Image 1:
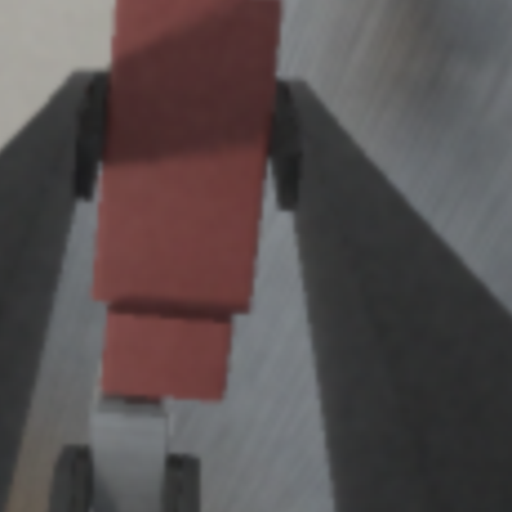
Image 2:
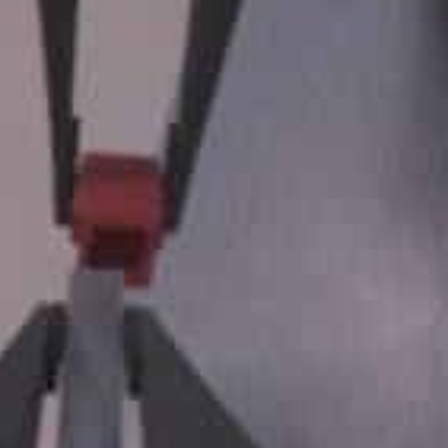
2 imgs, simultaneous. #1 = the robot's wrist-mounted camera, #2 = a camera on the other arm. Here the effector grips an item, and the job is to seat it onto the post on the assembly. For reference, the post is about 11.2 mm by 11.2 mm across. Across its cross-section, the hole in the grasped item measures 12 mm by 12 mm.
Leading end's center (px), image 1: [163, 373]
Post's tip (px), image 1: [134, 381]
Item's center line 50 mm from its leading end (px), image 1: [198, 10]
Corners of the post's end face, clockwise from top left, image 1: [104, 356], [170, 361], [165, 408], [96, 402]
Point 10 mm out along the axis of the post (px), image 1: [135, 330]
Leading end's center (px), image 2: [116, 253]
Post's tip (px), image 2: [94, 283]
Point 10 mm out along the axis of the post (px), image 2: [95, 249]
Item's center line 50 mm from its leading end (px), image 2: [119, 172]
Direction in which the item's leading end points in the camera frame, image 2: [-0.09, 0.43, -0.90]
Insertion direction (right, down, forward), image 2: [-0.06, 0.71, -0.70]
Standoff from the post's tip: 5.6 mm
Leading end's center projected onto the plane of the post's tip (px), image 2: [116, 272]
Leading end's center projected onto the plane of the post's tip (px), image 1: [161, 401]

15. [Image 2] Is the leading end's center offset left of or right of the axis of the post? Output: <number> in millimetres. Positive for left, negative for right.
-4.4

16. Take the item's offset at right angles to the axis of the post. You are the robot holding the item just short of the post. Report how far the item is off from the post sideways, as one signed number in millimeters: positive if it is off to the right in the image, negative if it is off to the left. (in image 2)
+4.4 mm

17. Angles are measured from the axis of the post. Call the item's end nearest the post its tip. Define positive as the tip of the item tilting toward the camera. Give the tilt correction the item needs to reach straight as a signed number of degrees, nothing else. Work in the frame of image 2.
-19.6

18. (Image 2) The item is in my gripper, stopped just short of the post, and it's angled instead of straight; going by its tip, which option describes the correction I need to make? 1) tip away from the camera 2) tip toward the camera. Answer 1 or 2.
1

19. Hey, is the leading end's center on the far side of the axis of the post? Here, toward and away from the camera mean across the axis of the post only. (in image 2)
No

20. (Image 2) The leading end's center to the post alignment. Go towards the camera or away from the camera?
Away

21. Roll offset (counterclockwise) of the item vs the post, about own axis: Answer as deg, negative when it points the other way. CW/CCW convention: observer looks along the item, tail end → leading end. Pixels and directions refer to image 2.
1.9

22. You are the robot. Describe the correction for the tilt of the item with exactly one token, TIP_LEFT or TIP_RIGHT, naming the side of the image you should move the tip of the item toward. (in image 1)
TIP_RIGHT

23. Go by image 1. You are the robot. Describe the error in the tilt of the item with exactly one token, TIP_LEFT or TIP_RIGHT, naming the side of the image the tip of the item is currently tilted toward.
TIP_LEFT

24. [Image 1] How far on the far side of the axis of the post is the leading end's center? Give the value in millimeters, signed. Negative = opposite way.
-3.8

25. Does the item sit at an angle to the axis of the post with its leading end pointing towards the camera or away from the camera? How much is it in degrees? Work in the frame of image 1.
Towards, 19.4 degrees

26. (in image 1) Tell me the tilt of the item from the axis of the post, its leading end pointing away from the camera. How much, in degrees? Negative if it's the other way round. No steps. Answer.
-19.4
